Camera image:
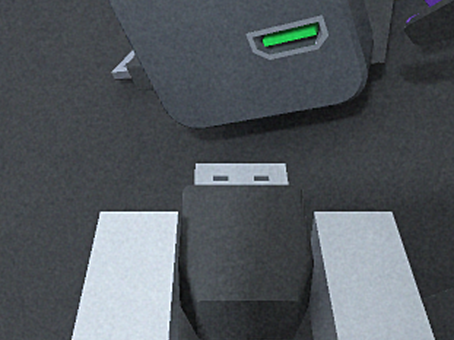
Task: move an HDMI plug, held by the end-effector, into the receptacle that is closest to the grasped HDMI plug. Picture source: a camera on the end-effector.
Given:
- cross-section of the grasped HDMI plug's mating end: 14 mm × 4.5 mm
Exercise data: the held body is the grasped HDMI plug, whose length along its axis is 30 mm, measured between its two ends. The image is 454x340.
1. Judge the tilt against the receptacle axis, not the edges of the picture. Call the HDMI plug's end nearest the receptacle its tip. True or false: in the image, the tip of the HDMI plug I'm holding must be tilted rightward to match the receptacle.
True

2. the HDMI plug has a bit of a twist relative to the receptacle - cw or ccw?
cw

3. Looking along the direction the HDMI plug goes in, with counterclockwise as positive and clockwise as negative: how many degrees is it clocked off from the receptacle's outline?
-22°

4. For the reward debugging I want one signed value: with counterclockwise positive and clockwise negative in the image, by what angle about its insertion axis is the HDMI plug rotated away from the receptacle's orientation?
-22°

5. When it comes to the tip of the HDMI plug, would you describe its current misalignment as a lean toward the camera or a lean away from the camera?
Away

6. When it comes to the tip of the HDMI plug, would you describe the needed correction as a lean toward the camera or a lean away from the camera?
Toward
